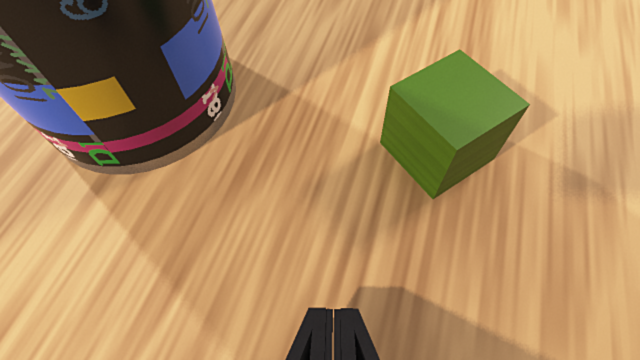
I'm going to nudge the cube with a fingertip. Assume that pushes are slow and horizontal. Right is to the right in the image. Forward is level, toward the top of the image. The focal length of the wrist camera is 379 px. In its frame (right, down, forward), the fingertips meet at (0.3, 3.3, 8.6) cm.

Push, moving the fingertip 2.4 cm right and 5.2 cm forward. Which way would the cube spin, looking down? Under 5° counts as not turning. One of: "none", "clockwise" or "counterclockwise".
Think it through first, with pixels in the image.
The push goes from (333, 322) to (411, 137).
In the image, it goes mostly up.
The center of mass is at (446, 125). Projected to the push's height, it's at (444, 130).
The push's line passes left of the center of mass.
Pushing up, left of the center of mass, turns it clockwise.
Answer: clockwise

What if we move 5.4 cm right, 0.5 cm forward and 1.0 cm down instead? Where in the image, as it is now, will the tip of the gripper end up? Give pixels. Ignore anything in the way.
(546, 308)

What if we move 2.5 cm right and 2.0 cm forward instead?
(429, 240)
